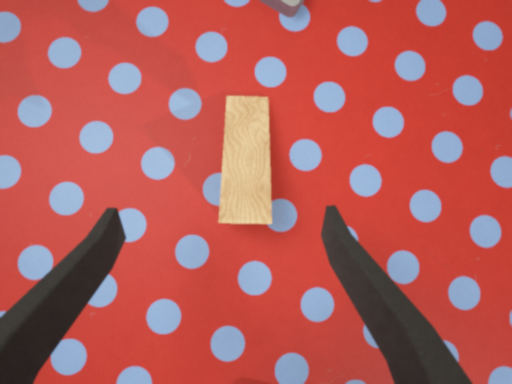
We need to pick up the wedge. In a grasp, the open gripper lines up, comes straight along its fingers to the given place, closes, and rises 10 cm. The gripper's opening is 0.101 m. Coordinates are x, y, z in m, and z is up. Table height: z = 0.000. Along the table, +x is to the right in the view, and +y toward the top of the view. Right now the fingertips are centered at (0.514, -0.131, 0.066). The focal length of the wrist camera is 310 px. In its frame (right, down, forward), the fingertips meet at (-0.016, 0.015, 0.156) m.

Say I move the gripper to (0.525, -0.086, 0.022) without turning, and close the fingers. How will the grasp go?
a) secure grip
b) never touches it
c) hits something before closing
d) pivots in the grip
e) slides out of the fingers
a

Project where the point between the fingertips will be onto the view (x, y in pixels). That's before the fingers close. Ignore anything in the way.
(246, 153)

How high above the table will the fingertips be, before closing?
0.022 m

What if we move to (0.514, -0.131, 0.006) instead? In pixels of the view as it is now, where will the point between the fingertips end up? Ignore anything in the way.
(229, 221)

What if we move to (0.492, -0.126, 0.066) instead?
(181, 212)
